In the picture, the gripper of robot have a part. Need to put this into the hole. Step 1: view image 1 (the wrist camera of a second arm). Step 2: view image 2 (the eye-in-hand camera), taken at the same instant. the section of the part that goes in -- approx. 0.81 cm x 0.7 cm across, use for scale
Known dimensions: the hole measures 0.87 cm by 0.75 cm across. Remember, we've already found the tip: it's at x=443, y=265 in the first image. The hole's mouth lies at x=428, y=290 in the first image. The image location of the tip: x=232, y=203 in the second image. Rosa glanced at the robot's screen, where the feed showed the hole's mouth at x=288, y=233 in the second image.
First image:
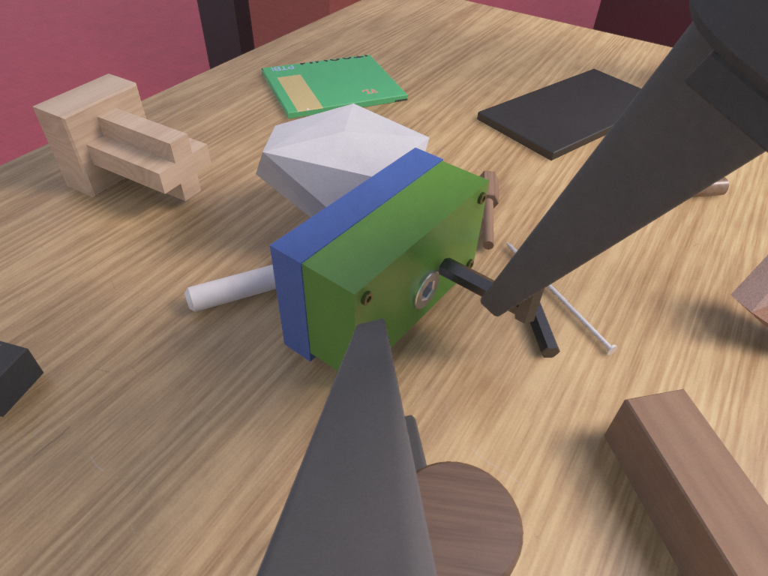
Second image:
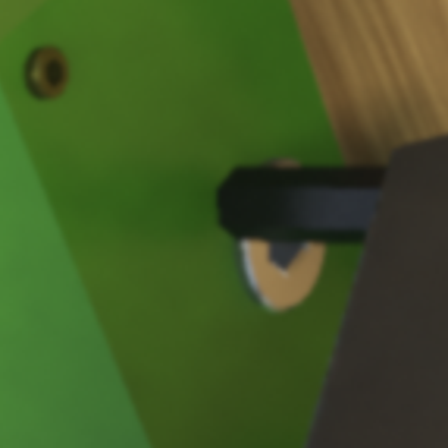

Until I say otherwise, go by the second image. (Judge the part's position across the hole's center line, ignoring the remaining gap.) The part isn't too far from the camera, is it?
No, it isn't.
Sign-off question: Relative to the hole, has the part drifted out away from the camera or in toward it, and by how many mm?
In toward the camera, 11 mm
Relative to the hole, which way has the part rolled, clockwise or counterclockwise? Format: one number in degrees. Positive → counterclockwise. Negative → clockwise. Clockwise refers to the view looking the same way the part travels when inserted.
0
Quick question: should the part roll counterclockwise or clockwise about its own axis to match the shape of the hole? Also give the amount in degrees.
0°
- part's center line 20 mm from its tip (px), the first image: x=486, y=287
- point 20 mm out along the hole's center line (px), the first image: x=470, y=314
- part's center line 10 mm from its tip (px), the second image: x=311, y=204
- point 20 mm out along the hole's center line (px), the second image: x=444, y=236
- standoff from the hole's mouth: 0 mm
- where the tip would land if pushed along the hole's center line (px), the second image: x=231, y=203
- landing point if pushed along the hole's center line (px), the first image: x=443, y=265
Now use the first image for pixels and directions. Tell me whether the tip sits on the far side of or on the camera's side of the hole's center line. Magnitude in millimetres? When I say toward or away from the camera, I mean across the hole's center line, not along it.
1 mm to the far side
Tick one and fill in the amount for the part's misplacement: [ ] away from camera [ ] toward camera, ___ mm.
Away from camera, 1 mm
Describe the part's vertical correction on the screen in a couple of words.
Move it down
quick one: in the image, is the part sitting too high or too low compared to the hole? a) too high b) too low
a
